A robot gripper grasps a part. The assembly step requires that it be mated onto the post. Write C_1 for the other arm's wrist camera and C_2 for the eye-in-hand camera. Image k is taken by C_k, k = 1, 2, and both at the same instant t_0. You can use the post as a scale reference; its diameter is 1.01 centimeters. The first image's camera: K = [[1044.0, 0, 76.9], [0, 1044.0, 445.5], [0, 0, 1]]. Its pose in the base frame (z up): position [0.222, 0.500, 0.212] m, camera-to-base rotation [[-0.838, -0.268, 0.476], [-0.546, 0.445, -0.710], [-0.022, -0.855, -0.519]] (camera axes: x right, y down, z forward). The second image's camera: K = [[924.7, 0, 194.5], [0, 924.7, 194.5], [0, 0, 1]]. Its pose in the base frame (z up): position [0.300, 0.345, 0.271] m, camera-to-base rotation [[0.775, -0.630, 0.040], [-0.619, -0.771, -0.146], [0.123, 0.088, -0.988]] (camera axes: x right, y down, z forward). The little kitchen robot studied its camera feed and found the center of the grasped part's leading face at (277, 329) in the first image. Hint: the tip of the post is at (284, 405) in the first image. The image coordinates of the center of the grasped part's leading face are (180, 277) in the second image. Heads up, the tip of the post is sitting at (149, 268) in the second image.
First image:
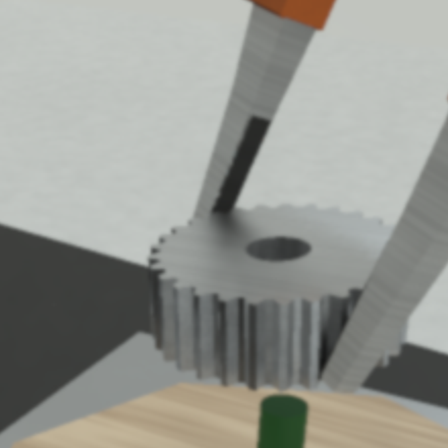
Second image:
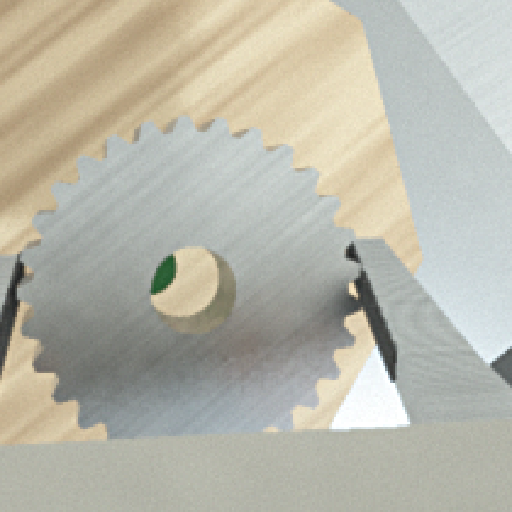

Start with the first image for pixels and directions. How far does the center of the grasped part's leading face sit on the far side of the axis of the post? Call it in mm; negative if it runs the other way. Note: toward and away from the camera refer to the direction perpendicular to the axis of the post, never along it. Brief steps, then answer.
Leading end at (277, 329), post at (284, 405)
Gap along the axis ≈ 15.9 mm
Pushed straight on, it lands at (271, 397)
Its miss has a component of 6.8 px farther from the camera
Scale that way ≈ 2.25 px/mm
Offset = 6.8 / 2.25 = 3.0 mm
So: 3.0
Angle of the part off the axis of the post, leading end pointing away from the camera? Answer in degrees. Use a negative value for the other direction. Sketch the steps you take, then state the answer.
Leading end at (277, 329)
10 mm back along its center line: (277, 284)
If it were straight, that would be at (281, 284)
The difference has a component of 0.6 px closer to the camera
At about 1.92 px/mm, that's 0.6 / 1.92 = 0.3 mm
Its back end leans asin(0.3 / 10) = 2° that way, so its leading end points farther from the camera
So: 2
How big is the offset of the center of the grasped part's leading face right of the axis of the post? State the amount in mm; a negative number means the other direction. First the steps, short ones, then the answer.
Leading end at (277, 329), post at (284, 405)
Gap along the axis ≈ 15.9 mm
Pushed straight on, it lands at (271, 397)
Its miss has a component of 13.6 px left
Scale that way ≈ 4.79 px/mm
Offset = 13.6 / 4.79 = 2.8 mm
So: -2.8
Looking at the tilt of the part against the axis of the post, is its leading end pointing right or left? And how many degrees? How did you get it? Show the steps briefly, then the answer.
Leading end at (277, 329)
10 mm back along its center line: (277, 284)
If it were straight, that would be at (281, 284)
The difference has a component of 3.2 px left
At about 5.06 px/mm, that's 3.2 / 5.06 = 0.6 mm
Its back end leans asin(0.6 / 10) = 3° that way, so its leading end points right
So: 3° right
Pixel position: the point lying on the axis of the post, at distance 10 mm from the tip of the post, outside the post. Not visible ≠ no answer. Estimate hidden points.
(288, 362)
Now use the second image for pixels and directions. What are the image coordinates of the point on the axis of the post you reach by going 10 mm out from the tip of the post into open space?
(153, 277)
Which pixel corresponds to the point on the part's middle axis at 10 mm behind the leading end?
(187, 284)
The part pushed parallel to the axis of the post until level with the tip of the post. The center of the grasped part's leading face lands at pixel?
(171, 262)
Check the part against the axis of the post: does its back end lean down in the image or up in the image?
up
